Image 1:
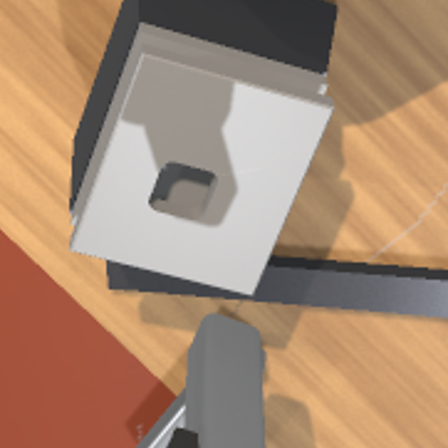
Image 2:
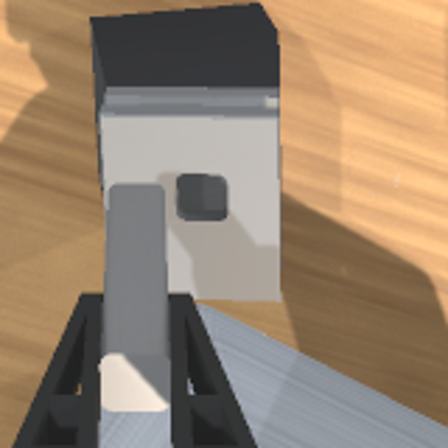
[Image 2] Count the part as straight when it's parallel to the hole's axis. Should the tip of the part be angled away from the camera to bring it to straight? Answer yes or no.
yes

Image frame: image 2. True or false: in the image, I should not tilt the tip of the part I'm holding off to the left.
True

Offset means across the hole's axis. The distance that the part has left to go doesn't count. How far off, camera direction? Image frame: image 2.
9.6 mm too close to the camera.

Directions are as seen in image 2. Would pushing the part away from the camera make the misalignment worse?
No

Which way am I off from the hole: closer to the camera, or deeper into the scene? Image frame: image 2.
Closer to the camera.

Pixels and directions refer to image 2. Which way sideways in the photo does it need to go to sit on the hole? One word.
right
